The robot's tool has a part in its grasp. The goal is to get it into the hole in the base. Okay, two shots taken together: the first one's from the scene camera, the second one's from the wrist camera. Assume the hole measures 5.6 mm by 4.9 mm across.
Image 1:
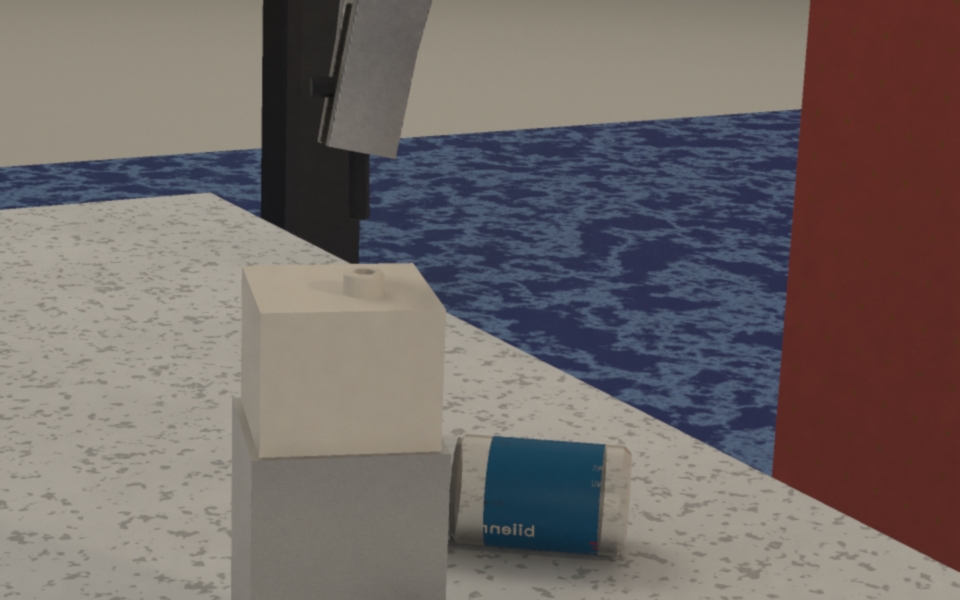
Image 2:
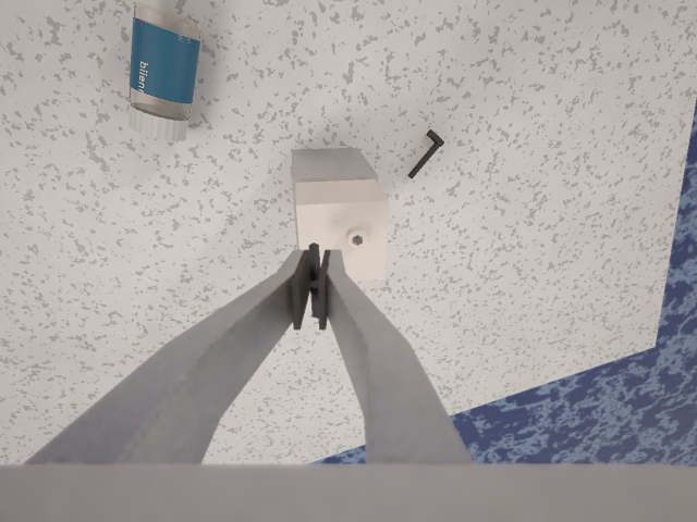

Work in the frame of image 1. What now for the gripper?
Shift the part 1.3 mm right and 20.3 mm toward the camera. Then slide it straight in.
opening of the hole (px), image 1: (363, 271)
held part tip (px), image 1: (359, 218)
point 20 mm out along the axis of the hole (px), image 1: (366, 187)
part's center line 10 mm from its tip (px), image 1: (359, 177)
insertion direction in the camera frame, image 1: [-0.04, 0.96, 0.26]
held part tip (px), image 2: (313, 247)
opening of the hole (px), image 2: (357, 240)
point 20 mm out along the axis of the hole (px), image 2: (365, 261)
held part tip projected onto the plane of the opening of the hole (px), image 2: (313, 239)
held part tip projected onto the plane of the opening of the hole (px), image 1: (358, 250)

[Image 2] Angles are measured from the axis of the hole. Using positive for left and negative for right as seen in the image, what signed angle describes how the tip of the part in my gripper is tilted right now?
-2°

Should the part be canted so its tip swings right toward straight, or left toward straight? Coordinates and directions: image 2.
Left
